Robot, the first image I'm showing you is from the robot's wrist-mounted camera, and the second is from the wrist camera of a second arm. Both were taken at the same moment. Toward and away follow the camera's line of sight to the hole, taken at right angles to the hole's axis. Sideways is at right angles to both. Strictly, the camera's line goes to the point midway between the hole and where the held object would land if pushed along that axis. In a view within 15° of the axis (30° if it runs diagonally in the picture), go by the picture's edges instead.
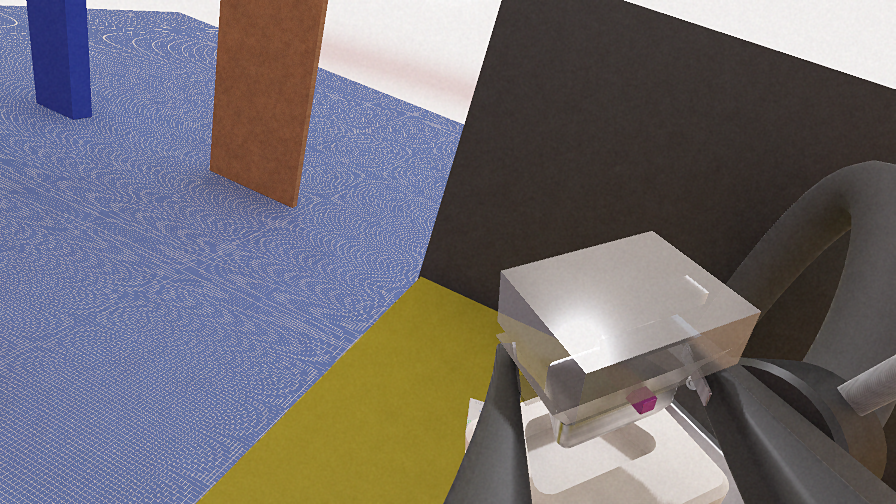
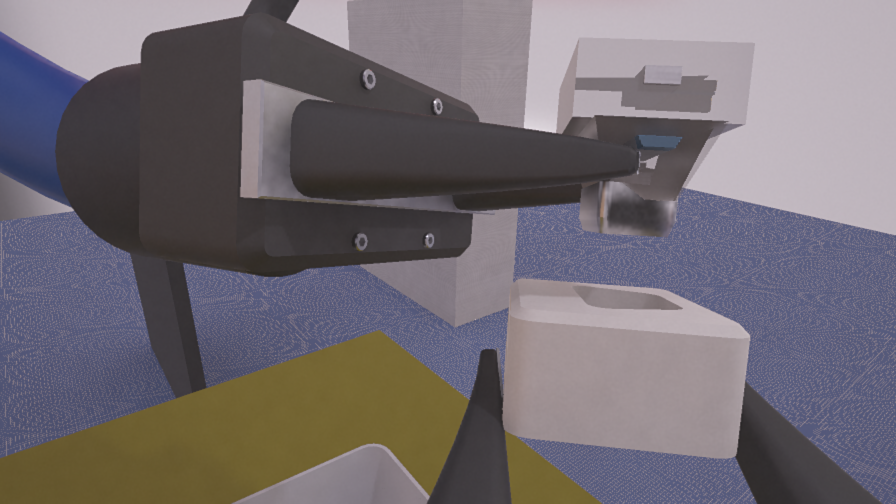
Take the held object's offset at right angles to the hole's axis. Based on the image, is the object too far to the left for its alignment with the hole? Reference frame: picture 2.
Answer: Yes
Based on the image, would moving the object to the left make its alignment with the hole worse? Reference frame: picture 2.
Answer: Yes
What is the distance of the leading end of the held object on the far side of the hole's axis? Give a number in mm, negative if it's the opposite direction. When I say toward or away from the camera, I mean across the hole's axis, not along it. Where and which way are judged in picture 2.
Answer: -1.1
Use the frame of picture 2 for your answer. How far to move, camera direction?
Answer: 1.1 mm away from the camera.
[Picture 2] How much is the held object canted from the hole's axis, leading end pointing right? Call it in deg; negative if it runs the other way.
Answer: 0
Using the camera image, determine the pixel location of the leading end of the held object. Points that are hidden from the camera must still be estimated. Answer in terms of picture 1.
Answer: (596, 406)
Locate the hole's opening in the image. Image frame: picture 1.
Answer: (581, 438)
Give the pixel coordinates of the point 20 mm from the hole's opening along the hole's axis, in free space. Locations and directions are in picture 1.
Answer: (592, 389)
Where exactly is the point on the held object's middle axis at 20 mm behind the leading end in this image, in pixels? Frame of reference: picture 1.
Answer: (610, 348)
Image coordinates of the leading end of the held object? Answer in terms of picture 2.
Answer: (623, 233)
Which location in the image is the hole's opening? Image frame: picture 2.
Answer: (624, 297)
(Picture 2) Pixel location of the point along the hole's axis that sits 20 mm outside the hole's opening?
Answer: (632, 213)
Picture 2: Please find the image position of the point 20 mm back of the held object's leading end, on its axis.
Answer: (632, 146)
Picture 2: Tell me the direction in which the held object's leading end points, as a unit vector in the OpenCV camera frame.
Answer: [-0.07, 0.99, 0.09]
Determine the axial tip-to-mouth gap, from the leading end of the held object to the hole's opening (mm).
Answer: 15.1
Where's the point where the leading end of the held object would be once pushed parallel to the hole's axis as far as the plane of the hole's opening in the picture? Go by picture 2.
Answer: (617, 297)
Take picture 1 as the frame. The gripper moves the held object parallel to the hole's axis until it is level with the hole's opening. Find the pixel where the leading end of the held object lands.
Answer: (586, 442)
